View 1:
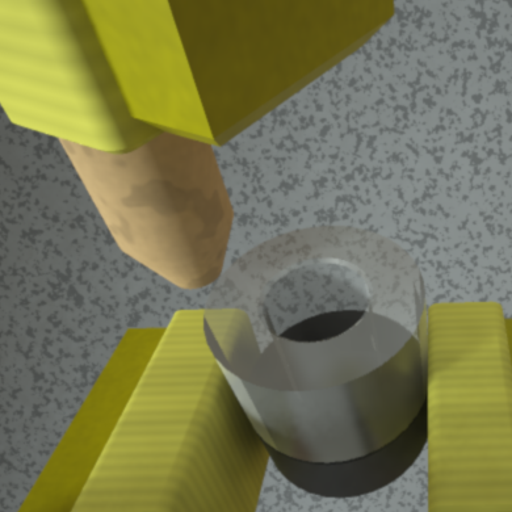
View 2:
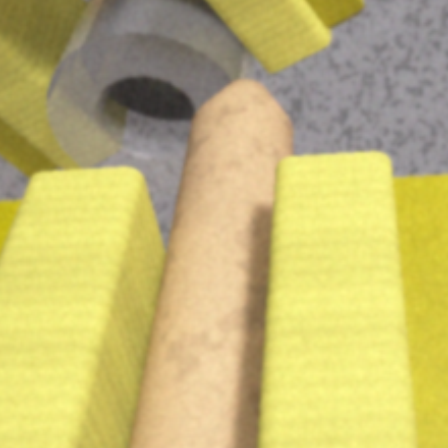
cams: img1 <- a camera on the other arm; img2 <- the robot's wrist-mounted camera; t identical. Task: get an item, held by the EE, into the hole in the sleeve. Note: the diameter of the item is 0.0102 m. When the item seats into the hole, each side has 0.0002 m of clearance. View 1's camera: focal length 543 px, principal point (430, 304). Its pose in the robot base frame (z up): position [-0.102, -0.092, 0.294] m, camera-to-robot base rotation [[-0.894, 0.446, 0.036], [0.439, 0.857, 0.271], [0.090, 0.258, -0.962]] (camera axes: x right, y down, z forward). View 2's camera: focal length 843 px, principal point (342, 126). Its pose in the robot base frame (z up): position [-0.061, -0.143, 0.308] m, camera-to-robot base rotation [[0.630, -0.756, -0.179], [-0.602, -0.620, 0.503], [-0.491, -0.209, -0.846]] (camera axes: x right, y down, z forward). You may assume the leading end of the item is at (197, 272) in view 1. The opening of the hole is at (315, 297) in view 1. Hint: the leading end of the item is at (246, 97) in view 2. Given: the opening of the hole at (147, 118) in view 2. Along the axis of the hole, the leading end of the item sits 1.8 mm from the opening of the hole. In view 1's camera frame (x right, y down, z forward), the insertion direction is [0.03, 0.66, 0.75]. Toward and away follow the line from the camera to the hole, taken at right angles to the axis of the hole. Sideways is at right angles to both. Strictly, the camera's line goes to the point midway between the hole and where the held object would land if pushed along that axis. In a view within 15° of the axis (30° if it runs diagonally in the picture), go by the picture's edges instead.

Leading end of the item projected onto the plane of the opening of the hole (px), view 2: (247, 87)
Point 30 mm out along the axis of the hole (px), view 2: (84, 336)
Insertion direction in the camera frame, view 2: [-0.01, -0.59, 0.81]
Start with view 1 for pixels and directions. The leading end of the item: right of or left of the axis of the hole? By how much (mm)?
10 mm left
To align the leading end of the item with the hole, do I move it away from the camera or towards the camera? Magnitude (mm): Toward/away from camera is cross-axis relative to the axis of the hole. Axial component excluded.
7 mm towards
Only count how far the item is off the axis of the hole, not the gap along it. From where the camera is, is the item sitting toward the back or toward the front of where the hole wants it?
back
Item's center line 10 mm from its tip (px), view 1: (160, 187)
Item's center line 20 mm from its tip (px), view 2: (230, 236)
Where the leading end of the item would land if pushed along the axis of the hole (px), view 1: (203, 284)
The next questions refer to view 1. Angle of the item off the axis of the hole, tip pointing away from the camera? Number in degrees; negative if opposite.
-1.6
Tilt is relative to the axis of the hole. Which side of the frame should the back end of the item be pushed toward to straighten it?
Left
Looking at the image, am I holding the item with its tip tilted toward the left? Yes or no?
Yes
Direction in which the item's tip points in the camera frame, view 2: [-0.02, -0.63, 0.78]
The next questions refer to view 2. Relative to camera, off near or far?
Near
